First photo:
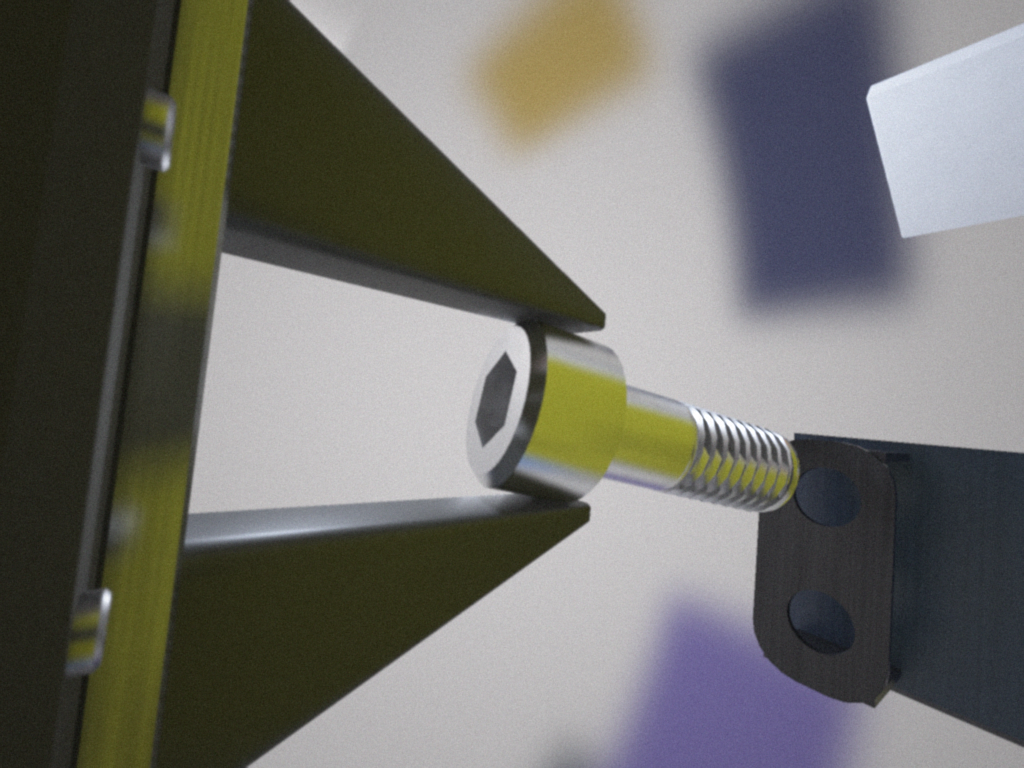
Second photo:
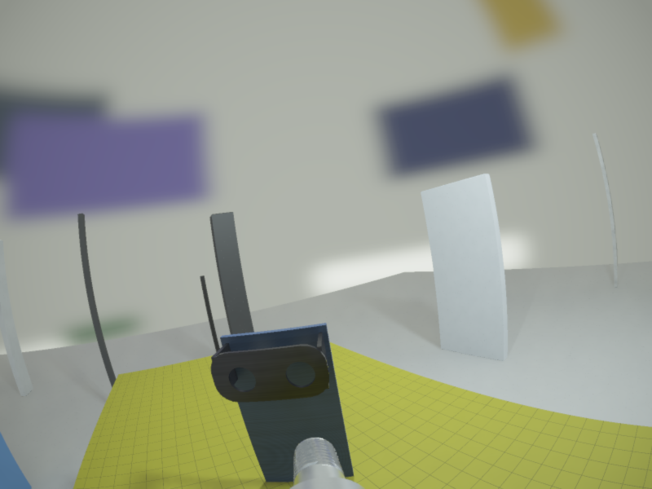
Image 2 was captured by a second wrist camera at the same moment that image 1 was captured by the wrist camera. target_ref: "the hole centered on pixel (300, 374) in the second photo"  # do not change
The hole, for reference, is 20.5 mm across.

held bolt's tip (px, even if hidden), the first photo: (760, 470)
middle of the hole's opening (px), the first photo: (825, 496)
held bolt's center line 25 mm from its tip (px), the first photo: (679, 448)
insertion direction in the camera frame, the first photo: [0.78, 0.10, 0.61]
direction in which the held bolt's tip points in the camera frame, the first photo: [0.90, 0.26, 0.36]
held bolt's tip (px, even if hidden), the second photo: (314, 454)
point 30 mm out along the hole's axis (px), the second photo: (295, 395)
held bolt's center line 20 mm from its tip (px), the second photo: (317, 473)
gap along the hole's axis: 75.7 mm
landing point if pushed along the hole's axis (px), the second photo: (319, 384)
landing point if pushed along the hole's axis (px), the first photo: (860, 467)

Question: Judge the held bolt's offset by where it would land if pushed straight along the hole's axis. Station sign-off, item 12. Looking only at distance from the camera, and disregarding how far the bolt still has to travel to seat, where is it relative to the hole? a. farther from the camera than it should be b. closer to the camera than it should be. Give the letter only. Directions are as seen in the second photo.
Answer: a

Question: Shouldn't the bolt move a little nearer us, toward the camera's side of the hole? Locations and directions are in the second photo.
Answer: Yes

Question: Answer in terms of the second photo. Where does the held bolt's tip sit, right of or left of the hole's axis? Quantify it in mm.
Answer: 14.1 mm right

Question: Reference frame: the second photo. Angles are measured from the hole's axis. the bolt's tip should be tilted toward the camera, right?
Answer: yes

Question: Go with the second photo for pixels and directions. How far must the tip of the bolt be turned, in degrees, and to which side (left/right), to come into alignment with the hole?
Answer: 4 degrees, right
